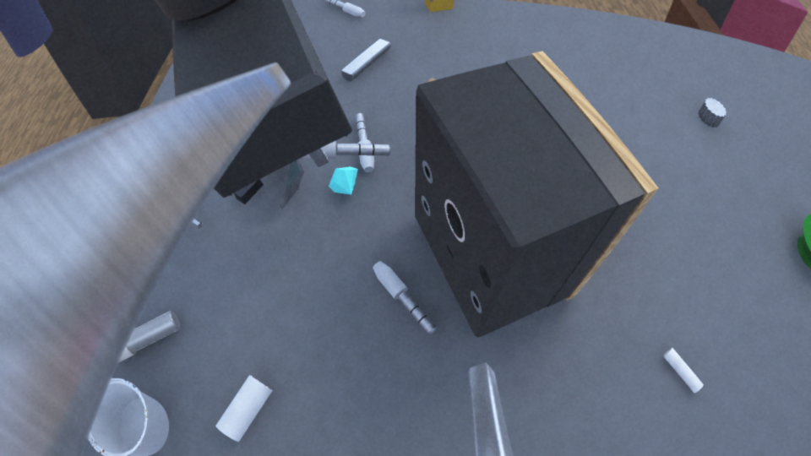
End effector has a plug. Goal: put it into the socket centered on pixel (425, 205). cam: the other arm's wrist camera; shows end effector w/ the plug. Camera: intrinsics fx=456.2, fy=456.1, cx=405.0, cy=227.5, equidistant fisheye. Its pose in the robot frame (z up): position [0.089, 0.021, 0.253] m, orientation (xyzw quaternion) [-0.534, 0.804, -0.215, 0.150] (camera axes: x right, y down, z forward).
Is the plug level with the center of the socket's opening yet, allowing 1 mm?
No

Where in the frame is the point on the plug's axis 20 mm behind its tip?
[353, 149]

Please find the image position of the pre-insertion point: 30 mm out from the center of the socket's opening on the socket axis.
[375, 224]

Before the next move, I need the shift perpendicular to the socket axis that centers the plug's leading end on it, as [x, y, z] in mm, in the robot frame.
[-29.3, 0.0, -20.0]

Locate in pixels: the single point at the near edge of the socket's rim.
[427, 205]

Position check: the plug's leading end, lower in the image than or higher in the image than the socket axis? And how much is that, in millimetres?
35.5 mm higher

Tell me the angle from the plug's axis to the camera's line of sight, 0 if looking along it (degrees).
79

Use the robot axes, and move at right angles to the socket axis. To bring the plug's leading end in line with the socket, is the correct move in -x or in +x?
-x

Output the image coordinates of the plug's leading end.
[389, 150]

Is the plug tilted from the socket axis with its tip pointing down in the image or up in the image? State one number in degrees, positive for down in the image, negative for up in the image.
+19

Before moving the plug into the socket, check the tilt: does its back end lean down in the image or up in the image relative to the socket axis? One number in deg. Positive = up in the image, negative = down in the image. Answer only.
+19

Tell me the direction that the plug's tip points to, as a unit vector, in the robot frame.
[-0.26, -0.94, -0.20]

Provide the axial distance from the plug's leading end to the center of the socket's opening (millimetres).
9.1

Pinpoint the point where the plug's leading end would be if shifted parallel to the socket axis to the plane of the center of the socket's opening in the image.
[405, 145]

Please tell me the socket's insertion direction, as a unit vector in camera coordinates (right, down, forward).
[0.92, -0.34, 0.19]

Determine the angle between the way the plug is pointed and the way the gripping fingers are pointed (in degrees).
67

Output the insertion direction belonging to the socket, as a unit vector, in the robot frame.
[0.00, -1.00, 0.00]

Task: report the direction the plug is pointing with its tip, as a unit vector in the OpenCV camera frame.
[0.97, -0.01, 0.23]

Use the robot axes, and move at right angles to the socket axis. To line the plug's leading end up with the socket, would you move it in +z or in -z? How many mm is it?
20.0 mm -z

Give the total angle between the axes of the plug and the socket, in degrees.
19
